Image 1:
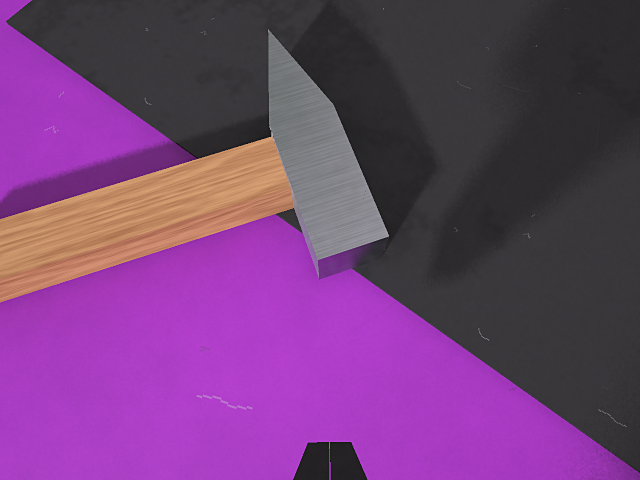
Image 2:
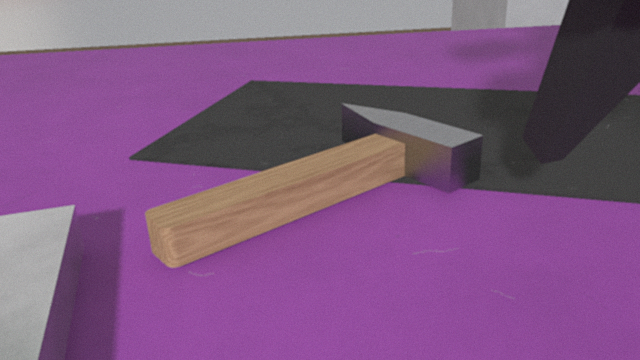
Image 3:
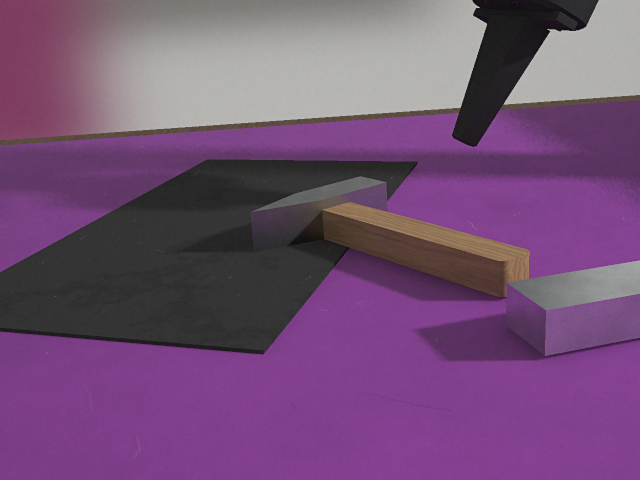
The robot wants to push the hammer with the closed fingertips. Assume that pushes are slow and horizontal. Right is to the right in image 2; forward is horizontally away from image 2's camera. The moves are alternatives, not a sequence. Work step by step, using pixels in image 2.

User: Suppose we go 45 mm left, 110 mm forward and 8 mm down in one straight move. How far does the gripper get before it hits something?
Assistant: Path of the gripper's tip: (540, 150) to (398, 99)
Height above the table: 45 mm to 37 mm
Nothing is in the way.
Answer: All the way

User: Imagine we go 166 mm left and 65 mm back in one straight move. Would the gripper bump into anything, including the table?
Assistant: Path of the gripper's tip: (540, 150) to (81, 245)
Height above the table: 45 mm to 45 mm
Nothing is in the way.
Answer: No

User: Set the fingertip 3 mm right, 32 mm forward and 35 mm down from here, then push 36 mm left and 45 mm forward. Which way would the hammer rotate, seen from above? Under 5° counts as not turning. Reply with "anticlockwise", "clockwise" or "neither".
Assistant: Center of mass: (400, 148)
Path: (516, 194) to (426, 162)
Looking along the push, its line passes 1 mm right of the center of mass.
That leaves almost no lever to turn it.
Answer: neither

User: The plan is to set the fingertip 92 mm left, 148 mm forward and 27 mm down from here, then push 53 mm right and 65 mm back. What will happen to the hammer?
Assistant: Center of mass: (400, 148)
Path: (320, 114) to (414, 145)
The line of the push goes through the center of mass.
That leaves almost no lever to turn it.
Answer: It slides along with almost no turn.
